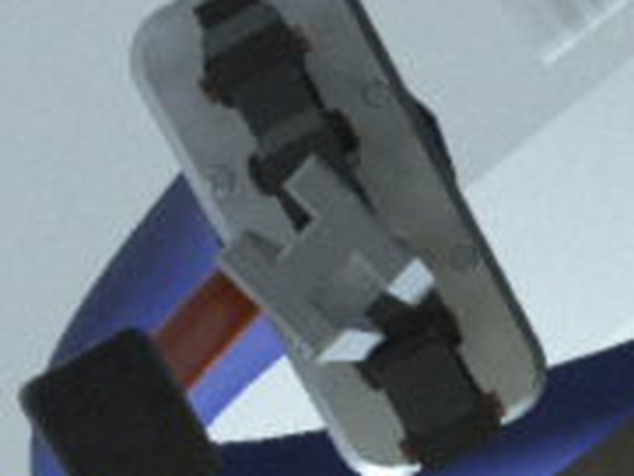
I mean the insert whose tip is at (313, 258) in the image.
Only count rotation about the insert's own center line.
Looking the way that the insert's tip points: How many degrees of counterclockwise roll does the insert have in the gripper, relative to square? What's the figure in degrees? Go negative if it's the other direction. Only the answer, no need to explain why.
-17
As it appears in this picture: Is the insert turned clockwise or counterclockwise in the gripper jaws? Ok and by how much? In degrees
17 degrees counterclockwise
